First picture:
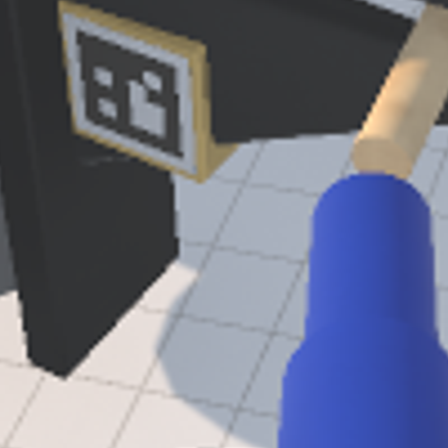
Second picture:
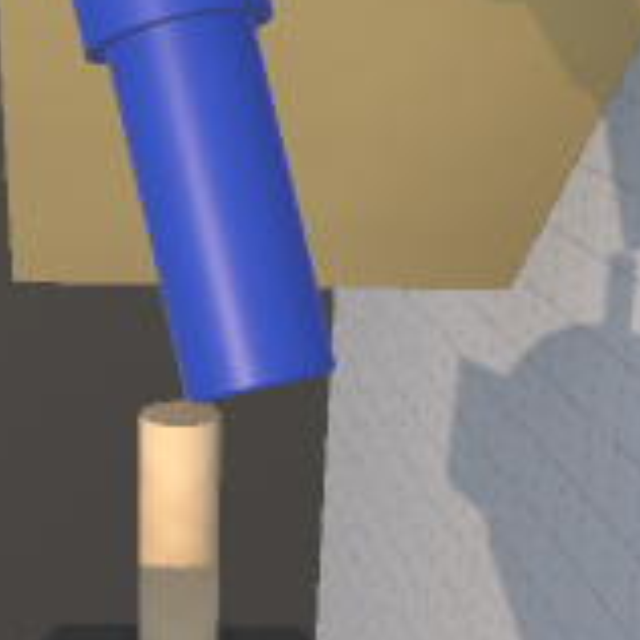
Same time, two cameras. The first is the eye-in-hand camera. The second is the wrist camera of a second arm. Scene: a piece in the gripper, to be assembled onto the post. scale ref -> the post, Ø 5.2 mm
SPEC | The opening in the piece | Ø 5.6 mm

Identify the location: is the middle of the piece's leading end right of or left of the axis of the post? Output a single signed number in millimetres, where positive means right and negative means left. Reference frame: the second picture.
5

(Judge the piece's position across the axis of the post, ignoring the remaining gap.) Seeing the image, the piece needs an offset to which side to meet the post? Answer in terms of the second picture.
The left

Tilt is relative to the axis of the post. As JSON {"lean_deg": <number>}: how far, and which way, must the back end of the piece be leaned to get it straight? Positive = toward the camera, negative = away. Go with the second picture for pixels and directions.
{"lean_deg": 18}

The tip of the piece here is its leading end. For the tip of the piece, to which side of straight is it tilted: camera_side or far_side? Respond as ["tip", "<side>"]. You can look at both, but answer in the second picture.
["tip", "camera_side"]

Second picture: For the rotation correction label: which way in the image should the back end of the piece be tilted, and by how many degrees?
Right, 14°

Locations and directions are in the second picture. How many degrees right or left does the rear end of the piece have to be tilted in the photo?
14° right.
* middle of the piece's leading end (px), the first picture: (371, 223)
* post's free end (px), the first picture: (381, 161)
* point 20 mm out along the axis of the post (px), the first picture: (296, 334)
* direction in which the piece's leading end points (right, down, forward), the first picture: [0.04, -0.44, 0.90]
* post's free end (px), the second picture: (180, 413)
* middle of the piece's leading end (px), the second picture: (262, 387)
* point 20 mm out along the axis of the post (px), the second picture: (182, 106)
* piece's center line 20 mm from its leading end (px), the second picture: (191, 88)
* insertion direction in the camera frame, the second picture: [0.00, 0.96, 0.26]
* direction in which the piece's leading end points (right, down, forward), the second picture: [0.23, 0.97, -0.05]
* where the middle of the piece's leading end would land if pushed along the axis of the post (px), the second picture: (261, 415)
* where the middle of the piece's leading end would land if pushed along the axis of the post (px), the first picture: (378, 208)

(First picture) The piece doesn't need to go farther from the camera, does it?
No, it doesn't.

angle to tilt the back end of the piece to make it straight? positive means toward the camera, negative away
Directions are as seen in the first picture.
-19°

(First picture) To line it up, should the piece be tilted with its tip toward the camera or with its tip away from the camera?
Tilt it 19° with its tip toward the camera.
